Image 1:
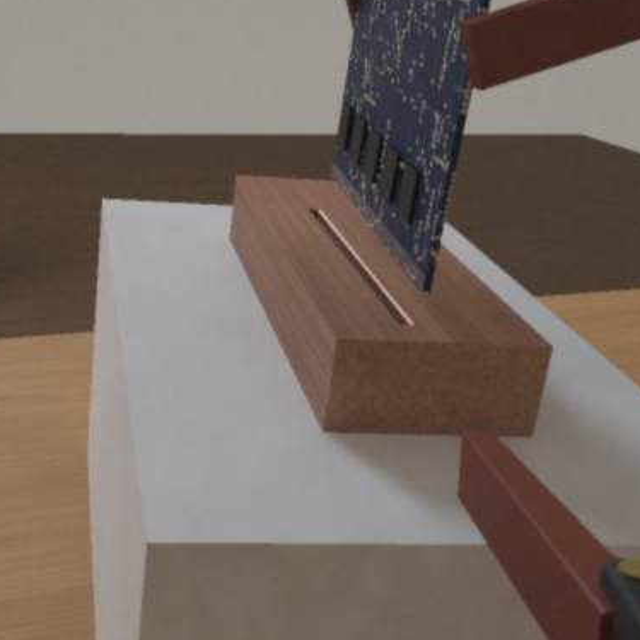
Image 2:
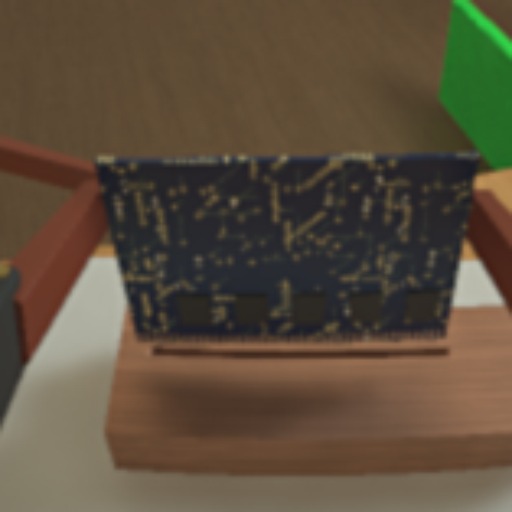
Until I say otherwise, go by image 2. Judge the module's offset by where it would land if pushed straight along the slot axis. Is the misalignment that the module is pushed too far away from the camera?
No

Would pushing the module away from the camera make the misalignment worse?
No

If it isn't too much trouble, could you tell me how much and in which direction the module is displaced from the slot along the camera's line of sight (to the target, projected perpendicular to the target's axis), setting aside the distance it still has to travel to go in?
2.8 mm toward the camera

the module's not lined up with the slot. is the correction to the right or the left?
to the right

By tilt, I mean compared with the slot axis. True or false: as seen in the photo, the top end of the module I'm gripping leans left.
True

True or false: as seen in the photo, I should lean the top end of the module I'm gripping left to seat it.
False
